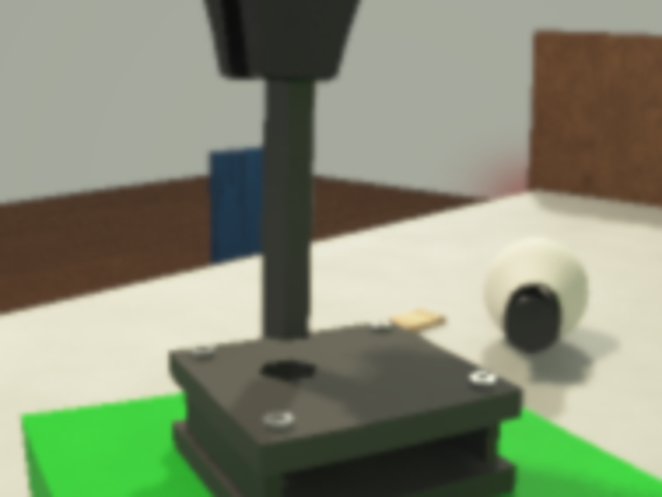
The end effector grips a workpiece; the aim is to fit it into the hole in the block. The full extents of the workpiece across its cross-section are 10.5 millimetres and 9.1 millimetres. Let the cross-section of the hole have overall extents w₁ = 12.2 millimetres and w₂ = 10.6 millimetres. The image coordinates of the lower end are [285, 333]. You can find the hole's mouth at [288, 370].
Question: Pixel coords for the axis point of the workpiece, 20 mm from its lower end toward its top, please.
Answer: [287, 229]

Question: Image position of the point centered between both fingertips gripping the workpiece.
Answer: [276, 81]

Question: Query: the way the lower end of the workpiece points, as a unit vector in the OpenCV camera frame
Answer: [-0.03, 0.99, 0.15]

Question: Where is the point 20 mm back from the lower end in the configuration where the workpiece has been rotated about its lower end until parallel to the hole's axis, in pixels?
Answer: [286, 230]

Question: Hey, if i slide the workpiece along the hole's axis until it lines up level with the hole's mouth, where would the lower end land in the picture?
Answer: [286, 368]

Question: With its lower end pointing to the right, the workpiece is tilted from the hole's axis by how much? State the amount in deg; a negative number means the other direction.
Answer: -1

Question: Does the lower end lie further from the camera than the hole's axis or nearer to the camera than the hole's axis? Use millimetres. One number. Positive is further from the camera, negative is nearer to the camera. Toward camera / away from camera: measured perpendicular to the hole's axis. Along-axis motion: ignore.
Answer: 0.8

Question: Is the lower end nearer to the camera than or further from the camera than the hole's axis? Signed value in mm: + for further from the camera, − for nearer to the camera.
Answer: 0.8

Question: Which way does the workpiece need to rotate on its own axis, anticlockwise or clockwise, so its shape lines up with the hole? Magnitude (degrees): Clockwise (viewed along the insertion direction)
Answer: Can't tell exactly from this view: probably between 14° clockwise and 16° anticlockwise. A closer look or another angle would help.
